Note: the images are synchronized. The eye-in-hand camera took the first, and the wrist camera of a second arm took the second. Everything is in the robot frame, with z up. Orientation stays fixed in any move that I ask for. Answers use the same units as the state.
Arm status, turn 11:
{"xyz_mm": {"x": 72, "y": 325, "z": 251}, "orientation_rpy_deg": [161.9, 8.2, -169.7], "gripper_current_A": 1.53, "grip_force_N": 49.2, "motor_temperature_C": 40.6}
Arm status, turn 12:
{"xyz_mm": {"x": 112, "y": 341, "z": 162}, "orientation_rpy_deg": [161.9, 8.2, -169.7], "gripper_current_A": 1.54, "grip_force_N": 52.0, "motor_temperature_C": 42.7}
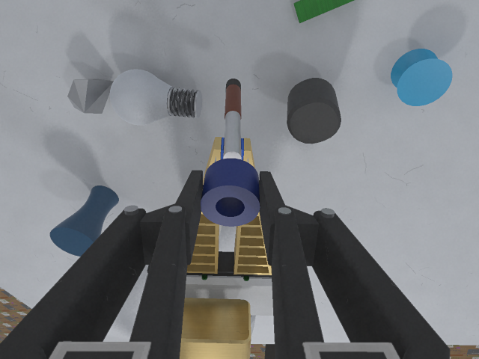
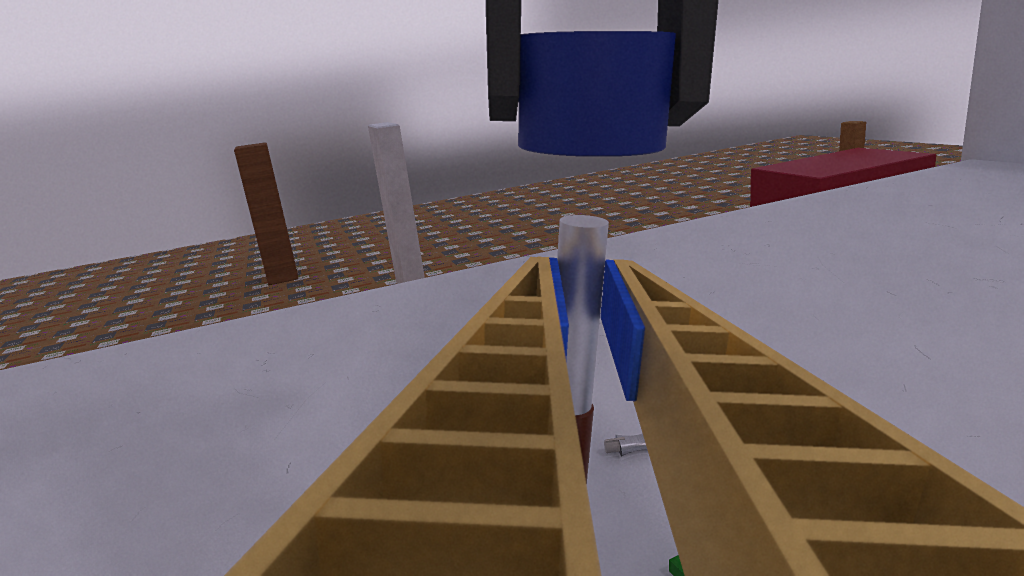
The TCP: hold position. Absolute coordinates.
{"x": 112, "y": 341, "z": 162}
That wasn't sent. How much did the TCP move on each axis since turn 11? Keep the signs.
{"x": 40, "y": 16, "z": -89}
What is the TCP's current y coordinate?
341 mm
